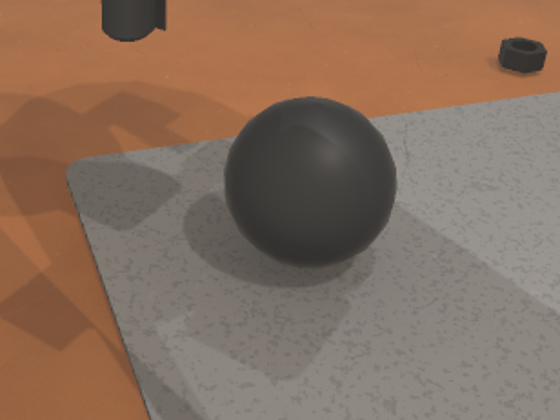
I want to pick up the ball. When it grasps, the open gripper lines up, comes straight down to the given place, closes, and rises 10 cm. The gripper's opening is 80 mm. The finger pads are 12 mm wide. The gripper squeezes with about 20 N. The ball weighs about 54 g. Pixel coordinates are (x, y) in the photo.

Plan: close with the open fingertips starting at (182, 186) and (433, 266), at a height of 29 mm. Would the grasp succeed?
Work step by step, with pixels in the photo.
Way in: clear.
The fingers overlap it by 19 mm from their tips.
They only catch its edge, so the first finger pushes it aside.
Answer: No.
